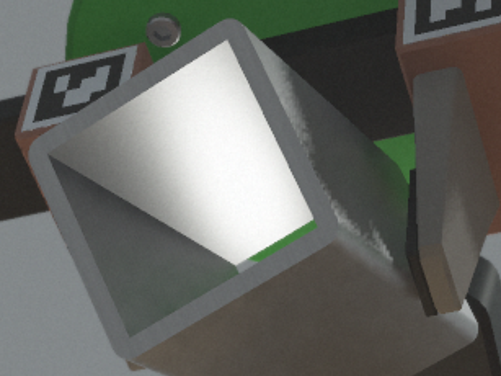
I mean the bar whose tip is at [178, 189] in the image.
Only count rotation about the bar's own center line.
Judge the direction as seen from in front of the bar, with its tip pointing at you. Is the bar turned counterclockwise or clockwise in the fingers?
Counterclockwise
